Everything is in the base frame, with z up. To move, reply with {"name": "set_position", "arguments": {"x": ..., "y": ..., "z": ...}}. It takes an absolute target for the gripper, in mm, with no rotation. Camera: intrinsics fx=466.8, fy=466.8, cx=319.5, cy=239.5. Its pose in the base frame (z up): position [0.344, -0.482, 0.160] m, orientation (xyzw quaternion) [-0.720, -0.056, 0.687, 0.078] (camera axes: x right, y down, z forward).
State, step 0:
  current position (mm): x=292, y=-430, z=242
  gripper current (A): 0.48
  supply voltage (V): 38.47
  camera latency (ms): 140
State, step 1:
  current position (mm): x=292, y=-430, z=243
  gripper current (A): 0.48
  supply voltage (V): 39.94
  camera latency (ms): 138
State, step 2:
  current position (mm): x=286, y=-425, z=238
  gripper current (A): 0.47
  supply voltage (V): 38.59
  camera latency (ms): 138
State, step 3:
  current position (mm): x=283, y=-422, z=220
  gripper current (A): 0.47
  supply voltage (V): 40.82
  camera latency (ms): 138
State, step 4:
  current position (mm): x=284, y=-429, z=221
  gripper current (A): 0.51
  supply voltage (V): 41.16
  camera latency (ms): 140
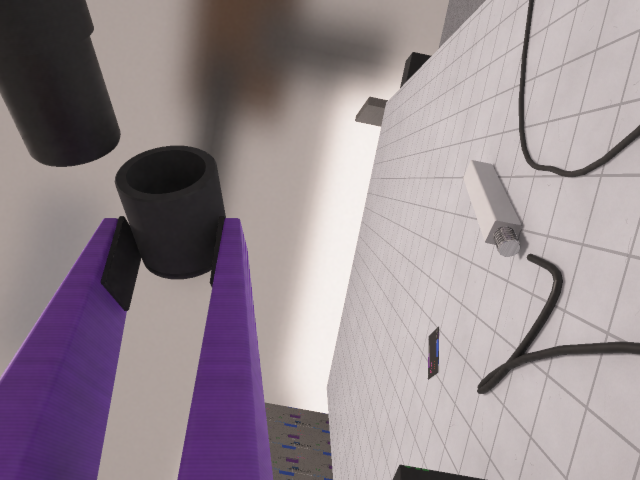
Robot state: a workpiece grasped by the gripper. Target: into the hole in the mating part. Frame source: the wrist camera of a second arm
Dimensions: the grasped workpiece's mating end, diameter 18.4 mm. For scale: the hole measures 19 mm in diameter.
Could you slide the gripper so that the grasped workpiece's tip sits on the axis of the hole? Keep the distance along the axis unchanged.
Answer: {"name": "set_position", "arguments": {"x": 279, "y": -421, "z": 207}}

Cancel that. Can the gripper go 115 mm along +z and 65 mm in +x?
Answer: {"name": "set_position", "arguments": {"x": 349, "y": -429, "z": 336}}

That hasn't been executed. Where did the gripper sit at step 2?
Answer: x=286, y=-425, z=238
